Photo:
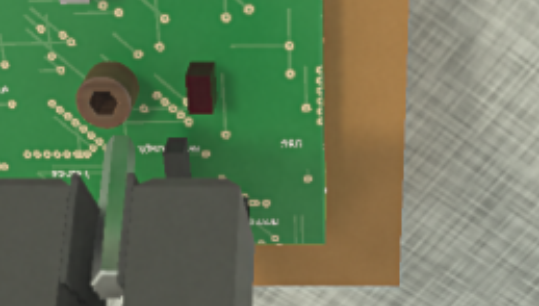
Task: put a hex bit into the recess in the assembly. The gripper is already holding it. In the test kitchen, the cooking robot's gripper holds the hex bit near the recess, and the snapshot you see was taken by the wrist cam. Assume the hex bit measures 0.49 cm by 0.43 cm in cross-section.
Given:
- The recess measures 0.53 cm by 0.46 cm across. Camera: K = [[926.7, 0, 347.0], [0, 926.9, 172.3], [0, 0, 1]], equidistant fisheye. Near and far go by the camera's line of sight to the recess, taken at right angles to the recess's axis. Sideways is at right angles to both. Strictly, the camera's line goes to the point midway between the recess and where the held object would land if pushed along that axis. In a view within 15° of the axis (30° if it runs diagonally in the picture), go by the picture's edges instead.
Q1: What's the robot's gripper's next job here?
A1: Swing the hex bit's rear end 8 degrees left and 6 degrees to the far side, pivoting on its tip. Turn it 10 degrees counterclockwise, as seen from its rear end. Move the hex bit 5.7 mm left. Then push it straight in.
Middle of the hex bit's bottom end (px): (120, 146)
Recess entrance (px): (102, 104)
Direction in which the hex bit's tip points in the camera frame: [-0.17, -0.49, 0.85]
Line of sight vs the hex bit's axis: 28 degrees
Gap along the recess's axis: 9.8 mm
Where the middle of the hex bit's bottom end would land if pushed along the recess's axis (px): (132, 118)
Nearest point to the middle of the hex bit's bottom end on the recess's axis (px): (89, 131)
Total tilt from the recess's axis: 10 degrees
